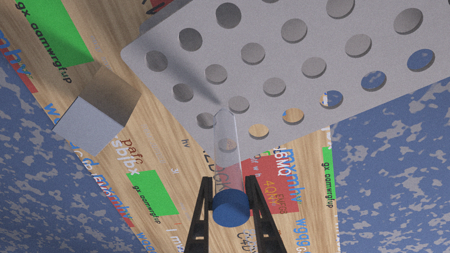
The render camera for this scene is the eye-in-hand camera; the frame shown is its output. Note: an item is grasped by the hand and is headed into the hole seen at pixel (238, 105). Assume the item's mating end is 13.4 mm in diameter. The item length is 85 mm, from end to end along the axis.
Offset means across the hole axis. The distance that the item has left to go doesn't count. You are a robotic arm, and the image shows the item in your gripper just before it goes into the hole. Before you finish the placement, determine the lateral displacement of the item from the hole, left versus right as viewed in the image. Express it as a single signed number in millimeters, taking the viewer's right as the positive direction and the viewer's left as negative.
-9.2 mm
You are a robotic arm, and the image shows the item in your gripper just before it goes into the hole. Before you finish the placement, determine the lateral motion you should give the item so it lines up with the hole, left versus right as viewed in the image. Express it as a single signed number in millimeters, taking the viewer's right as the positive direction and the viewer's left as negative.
+9.2 mm
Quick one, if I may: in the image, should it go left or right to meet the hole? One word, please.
right
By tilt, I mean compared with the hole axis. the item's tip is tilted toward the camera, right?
no
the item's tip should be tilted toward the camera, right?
yes
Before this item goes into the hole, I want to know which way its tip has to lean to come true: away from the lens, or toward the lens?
Toward the lens
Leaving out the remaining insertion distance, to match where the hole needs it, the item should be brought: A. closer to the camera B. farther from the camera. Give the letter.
A
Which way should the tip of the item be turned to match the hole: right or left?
Right
